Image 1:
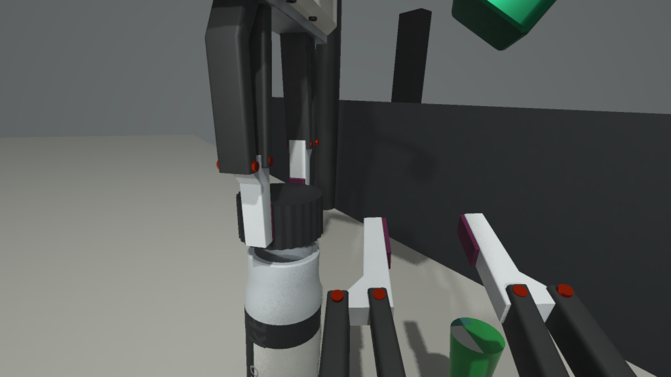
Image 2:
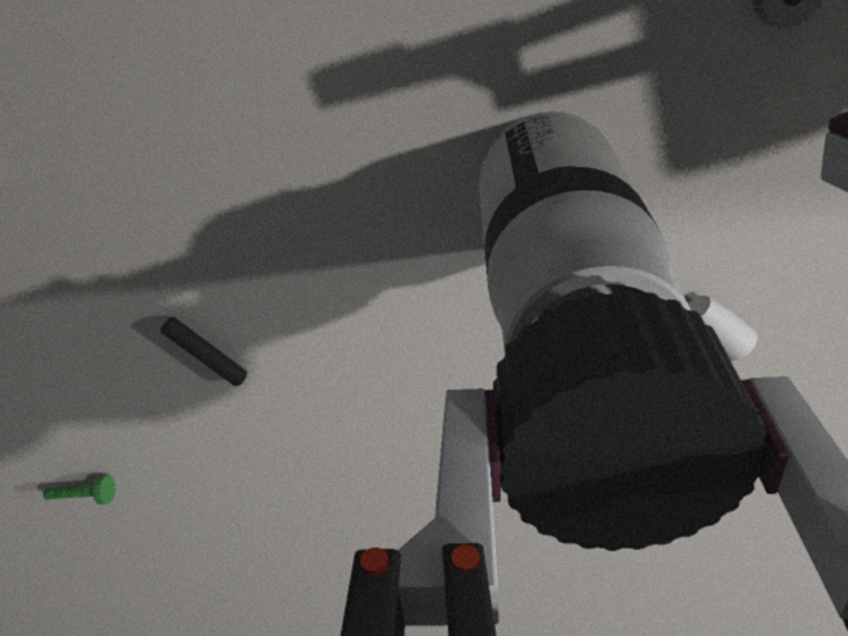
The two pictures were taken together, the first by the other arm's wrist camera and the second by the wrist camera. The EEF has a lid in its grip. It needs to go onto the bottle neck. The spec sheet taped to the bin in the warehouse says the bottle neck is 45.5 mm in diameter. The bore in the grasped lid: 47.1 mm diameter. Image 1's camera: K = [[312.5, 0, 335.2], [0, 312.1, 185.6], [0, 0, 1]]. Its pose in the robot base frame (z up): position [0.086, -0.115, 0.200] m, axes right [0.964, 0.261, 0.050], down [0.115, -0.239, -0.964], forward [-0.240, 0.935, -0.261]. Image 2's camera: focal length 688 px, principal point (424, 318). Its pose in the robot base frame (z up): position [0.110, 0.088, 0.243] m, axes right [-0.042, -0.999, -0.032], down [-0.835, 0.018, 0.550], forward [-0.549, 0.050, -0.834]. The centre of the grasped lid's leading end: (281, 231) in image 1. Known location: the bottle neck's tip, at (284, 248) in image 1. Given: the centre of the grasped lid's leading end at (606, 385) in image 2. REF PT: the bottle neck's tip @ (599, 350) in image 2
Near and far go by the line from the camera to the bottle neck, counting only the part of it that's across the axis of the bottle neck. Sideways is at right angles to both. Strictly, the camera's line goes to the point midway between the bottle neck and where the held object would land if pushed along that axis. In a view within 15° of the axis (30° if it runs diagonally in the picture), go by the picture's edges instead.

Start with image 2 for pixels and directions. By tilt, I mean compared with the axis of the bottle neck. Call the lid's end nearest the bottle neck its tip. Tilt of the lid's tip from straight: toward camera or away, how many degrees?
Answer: Toward, 2.1°
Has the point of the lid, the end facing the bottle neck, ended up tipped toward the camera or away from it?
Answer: Toward the camera
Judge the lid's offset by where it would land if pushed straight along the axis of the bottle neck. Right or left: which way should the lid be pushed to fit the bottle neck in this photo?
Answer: It should be pushed to the right.
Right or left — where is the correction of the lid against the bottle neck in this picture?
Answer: Right
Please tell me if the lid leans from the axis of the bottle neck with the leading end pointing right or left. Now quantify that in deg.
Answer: 0.5 deg right
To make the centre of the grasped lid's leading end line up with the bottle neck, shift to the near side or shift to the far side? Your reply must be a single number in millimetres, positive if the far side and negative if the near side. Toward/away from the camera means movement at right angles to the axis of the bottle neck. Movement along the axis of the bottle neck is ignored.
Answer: -1.6
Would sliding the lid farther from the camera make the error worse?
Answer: Yes
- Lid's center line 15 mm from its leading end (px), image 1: (281, 209)
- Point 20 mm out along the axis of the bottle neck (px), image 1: (284, 218)
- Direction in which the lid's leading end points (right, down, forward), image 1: [-0.01, 0.97, 0.25]
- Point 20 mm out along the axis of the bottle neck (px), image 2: (616, 405)
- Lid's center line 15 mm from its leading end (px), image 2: (620, 432)
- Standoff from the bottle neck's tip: 11.0 mm
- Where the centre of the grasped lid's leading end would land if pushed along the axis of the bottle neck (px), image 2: (598, 356)
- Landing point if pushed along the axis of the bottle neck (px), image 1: (281, 247)
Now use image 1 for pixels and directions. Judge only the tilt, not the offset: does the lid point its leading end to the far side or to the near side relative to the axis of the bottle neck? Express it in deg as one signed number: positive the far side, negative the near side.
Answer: -0.8
